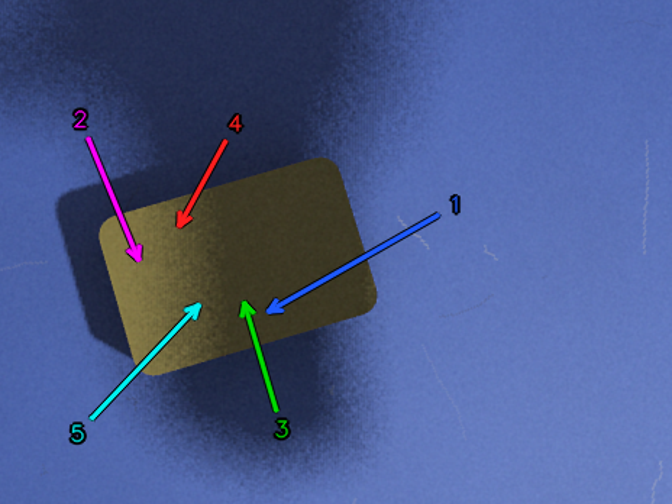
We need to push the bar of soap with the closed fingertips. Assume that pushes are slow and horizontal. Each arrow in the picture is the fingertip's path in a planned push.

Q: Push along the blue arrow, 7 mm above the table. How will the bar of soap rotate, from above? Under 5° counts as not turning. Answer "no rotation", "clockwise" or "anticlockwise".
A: clockwise
